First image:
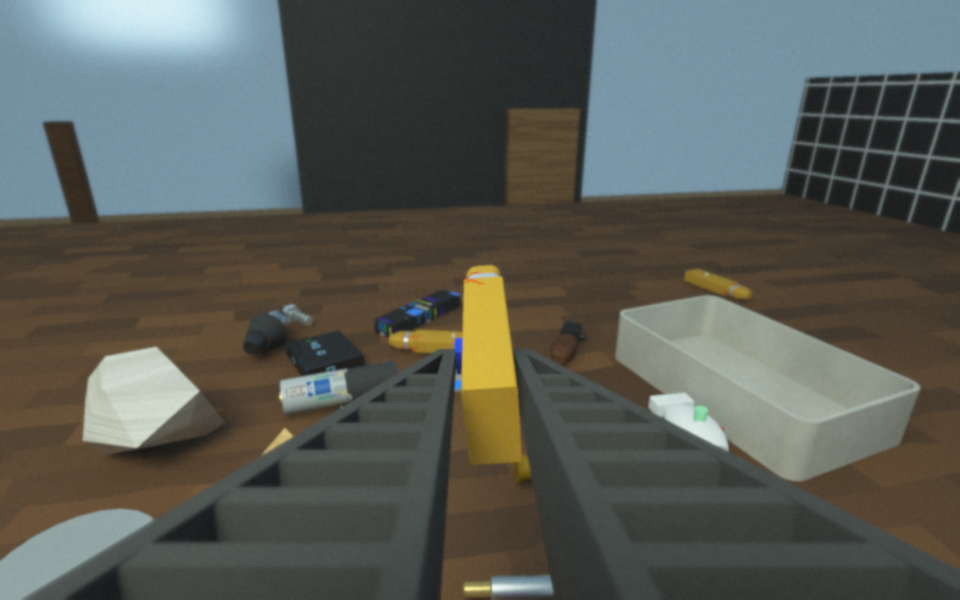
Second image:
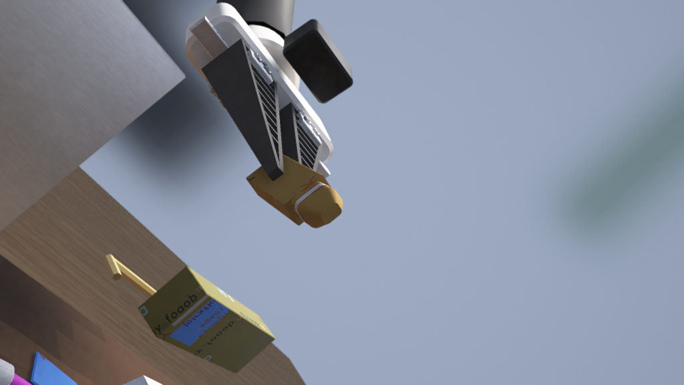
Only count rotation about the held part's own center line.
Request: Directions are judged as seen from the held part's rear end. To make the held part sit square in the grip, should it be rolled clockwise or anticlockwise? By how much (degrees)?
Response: Clockwise, 5 degrees
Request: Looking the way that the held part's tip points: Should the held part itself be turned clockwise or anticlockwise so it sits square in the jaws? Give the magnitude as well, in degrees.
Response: Clockwise, 5 degrees
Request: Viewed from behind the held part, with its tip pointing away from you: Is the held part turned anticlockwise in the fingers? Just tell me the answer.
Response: Yes
